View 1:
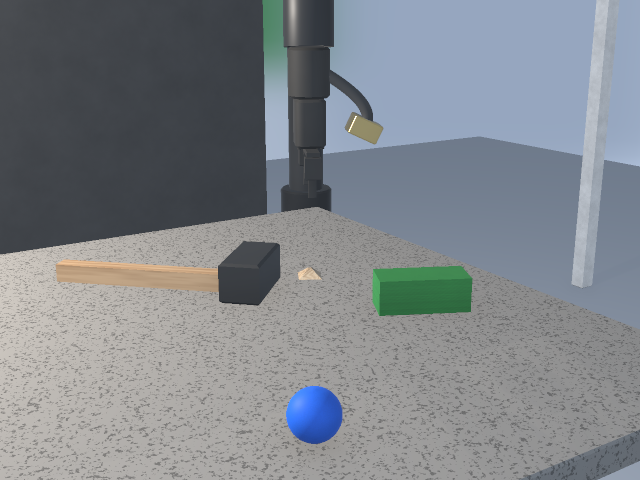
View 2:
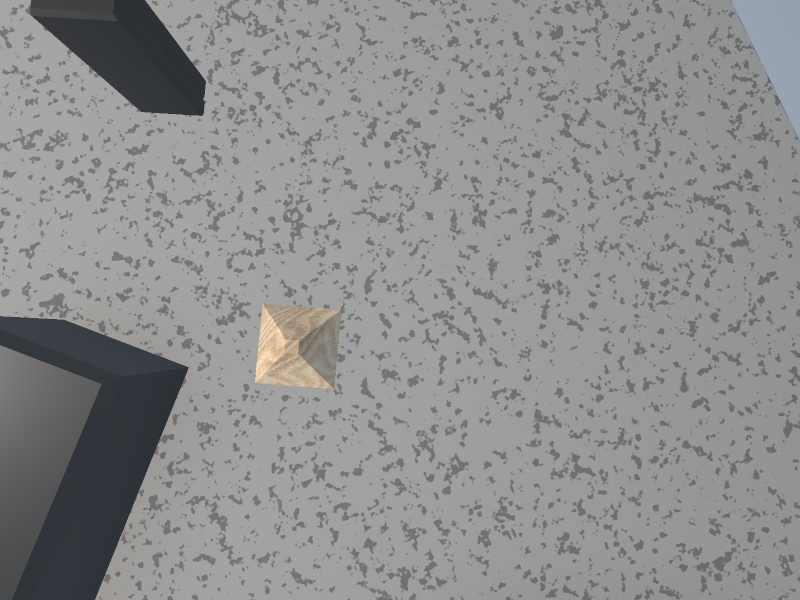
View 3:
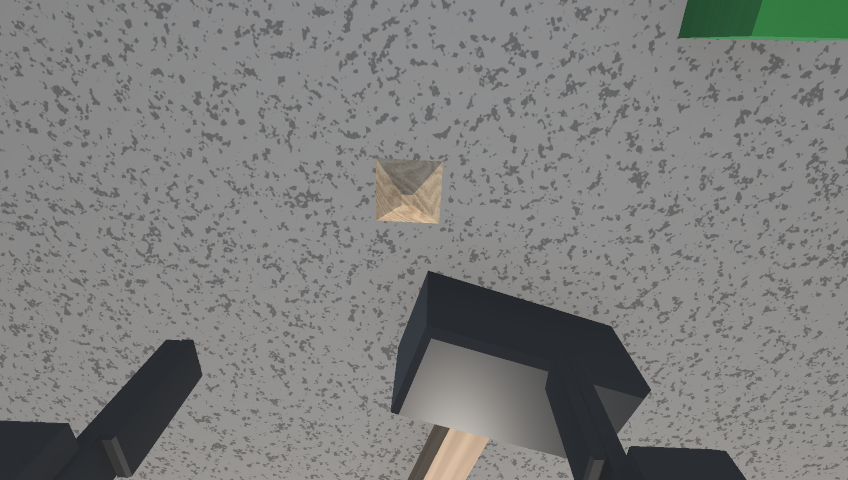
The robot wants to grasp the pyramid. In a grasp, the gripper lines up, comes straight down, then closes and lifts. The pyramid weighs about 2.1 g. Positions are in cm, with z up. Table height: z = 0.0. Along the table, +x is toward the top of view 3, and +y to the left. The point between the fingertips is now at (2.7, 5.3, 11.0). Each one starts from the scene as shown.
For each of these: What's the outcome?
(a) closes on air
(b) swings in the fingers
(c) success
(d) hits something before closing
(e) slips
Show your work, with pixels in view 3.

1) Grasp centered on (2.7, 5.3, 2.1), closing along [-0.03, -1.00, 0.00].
Open fingertips: (314, 203) and (492, 209)
Their height above the table: 2.1 cm
Way in: clear.
Between the pads: nothing. They close 1.0 cm short of it.
Answer: a

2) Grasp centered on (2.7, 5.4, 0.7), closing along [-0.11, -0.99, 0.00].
Open fingertips: (320, 186) and (485, 204)
Their height above the table: 0.7 cm
Way in: clear.
The fingers overlap it by 0.3 cm from their tips.
They meet a corner or a slope.
That's too steep for friction to hold.
Answer: e
